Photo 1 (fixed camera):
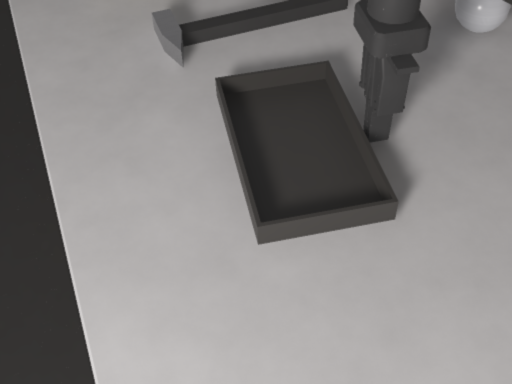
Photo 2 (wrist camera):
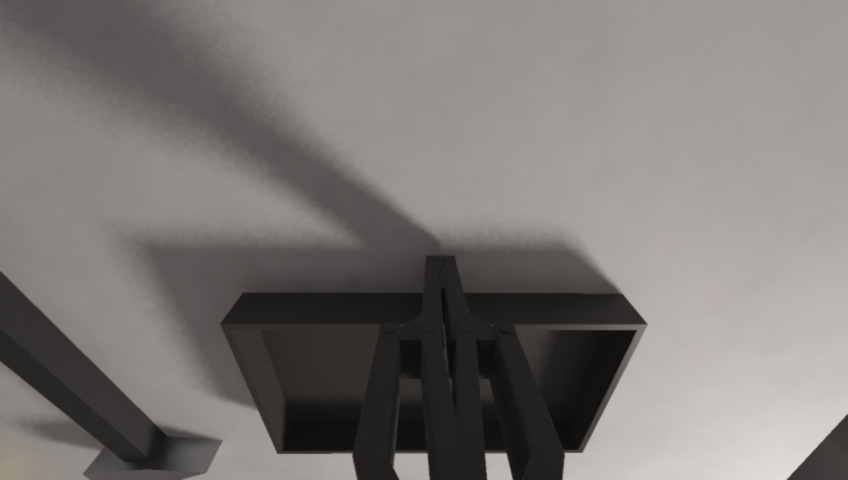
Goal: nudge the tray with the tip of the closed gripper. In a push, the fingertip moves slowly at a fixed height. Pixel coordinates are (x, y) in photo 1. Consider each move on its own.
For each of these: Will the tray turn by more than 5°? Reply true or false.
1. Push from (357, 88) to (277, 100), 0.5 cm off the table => true
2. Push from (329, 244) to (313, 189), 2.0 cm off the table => false
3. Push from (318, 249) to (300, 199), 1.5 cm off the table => false
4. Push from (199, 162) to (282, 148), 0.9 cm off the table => false
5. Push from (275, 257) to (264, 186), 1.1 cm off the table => true
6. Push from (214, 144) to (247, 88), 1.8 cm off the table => true
